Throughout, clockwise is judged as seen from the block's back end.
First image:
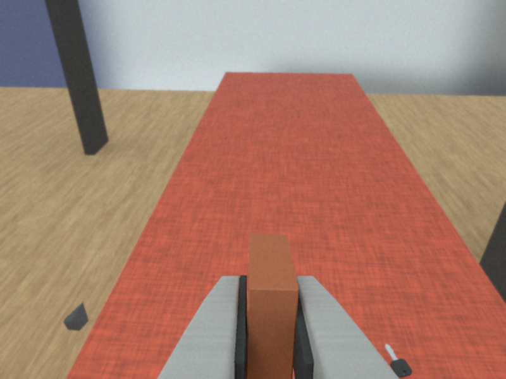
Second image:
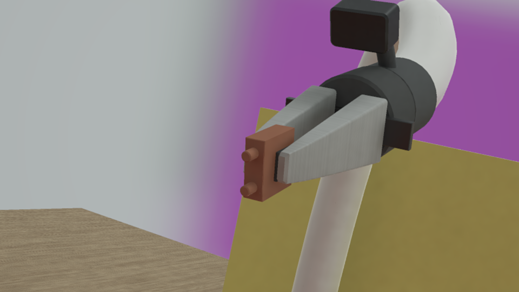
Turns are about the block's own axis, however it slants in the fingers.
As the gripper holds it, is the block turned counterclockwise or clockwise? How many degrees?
Clockwise, 2°
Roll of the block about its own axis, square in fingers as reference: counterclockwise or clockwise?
Clockwise
